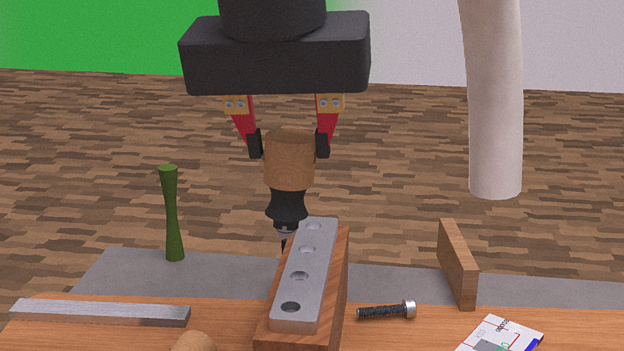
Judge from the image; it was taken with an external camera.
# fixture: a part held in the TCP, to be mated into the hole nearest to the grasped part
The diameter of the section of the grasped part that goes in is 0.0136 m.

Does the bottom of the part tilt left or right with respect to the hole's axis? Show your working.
Bottom at [285, 235]
50 mm back along its center line: [289, 171]
If it were straight, that would be at [284, 171]
The difference has a component of 4.7 px right
At about 1.43 px/mm, that's 4.7 / 1.43 = 3.3 mm
Its back end leans asin(3.3 / 50) = 4° that way, so its bottom points left
Answer: Left
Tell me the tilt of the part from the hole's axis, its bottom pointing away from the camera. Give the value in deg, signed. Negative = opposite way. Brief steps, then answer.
Bottom at [285, 235]
50 mm back along its center line: [289, 171]
If it were straight, that would be at [284, 171]
The difference has a component of 0.7 px away from the camera
At about 0.54 px/mm, that's 0.7 / 0.54 = 1.3 mm
Its back end leans asin(1.3 / 50) = 1° that way, so its bottom points towards the camera
Answer: -1
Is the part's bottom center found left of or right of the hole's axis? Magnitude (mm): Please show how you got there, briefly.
Bottom at [285, 235], hole at [290, 306]
Gap along the axis ≈ 56.2 mm
Pushed straight in, it lands at [286, 301]
Its miss has a component of 4.5 px left
Scale that way ≈ 1.33 px/mm
Offset = 4.5 / 1.33 = 3.4 mm
Answer: Left, 3.4 mm
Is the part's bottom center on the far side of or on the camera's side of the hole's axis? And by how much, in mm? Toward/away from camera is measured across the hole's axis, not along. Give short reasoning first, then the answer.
Bottom at [285, 235], hole at [290, 306]
Gap along the axis ≈ 56.2 mm
Pushed straight in, it lands at [286, 301]
Its miss has a component of 5.3 px away from the camera
Scale that way ≈ 0.74 px/mm
Offset = 5.3 / 0.74 = 7.2 mm
Answer: Far side, 7.2 mm
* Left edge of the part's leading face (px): [278, 235]
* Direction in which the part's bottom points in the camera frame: [-0.07, 0.93, 0.36]
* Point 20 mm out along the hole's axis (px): [290, 283]
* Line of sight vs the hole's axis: 57 degrees
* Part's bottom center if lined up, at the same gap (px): [289, 240]
